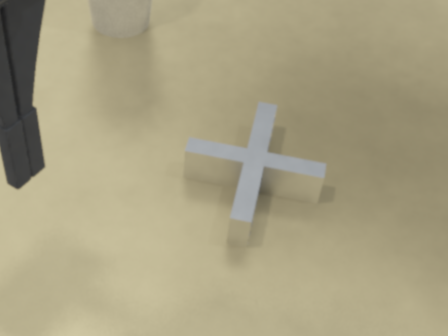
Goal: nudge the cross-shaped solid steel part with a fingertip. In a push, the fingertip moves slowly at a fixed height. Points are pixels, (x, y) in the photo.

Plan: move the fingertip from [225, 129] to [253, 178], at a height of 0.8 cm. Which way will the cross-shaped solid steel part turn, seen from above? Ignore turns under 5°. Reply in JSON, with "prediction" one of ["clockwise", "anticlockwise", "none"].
{"prediction": "none"}
